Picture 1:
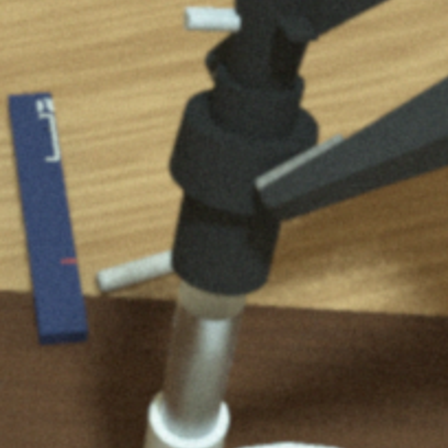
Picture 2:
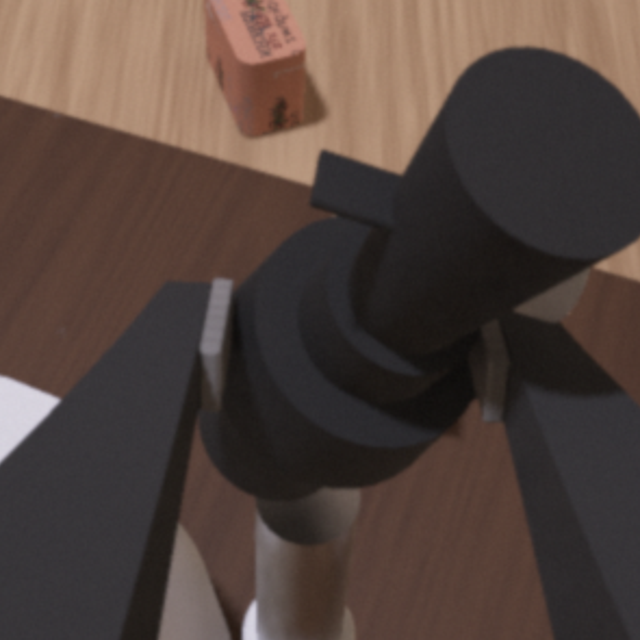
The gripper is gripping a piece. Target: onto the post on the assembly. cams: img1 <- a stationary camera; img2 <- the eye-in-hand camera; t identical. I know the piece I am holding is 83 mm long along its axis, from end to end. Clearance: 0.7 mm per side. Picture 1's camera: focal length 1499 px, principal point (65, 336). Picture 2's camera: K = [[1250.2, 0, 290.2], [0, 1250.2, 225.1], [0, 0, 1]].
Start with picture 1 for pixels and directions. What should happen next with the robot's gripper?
Swing the piece's top 21 deg to the near side, pivoting on its bottom. Move the piece 5.8 mm to the far side. Then push it straight on.
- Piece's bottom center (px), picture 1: (219, 267)
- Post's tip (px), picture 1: (212, 293)
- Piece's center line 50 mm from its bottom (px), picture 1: (262, 71)
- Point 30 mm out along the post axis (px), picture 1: (227, 216)
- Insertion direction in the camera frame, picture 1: [-0.03, 0.55, 0.83]
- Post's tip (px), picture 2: (307, 496)
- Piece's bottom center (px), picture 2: (274, 422)
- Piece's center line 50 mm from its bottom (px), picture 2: (411, 289)
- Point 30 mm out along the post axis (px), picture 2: (313, 396)
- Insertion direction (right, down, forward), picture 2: [-0.02, 0.62, 0.78]
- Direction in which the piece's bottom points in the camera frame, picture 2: [-0.31, 0.43, 0.85]
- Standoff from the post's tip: 18.4 mm
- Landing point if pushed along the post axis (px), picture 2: (274, 481)
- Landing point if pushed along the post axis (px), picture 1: (210, 313)
